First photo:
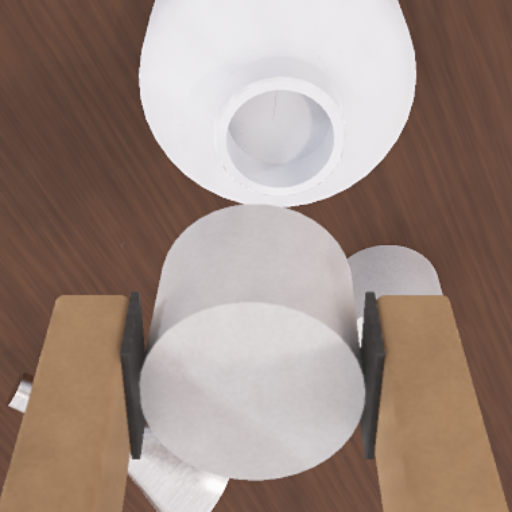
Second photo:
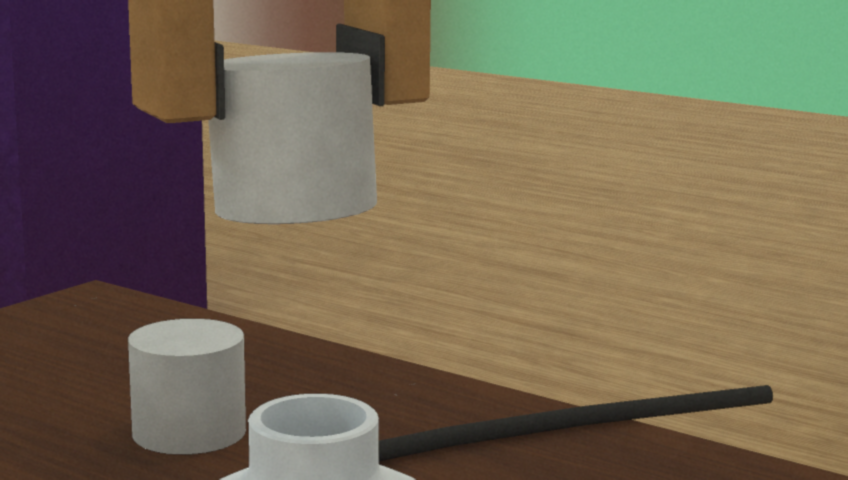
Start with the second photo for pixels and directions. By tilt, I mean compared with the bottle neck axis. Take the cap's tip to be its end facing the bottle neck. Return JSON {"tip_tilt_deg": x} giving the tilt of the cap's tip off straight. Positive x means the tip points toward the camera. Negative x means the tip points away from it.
{"tip_tilt_deg": 3}
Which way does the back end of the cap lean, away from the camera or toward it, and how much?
Away from the camera, 3 degrees.
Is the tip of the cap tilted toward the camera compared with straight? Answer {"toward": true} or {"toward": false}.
{"toward": true}
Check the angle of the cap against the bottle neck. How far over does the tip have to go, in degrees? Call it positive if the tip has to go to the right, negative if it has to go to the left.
-3°
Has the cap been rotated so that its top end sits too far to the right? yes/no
no
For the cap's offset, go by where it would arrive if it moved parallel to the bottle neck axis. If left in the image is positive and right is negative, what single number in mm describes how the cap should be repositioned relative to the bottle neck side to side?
-3 mm
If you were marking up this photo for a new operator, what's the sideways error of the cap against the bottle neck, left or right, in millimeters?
Left, 3 mm
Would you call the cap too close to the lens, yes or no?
Yes
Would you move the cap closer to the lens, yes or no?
No
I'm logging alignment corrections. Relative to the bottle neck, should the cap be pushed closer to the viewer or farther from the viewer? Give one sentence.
It should be pushed farther from the viewer.
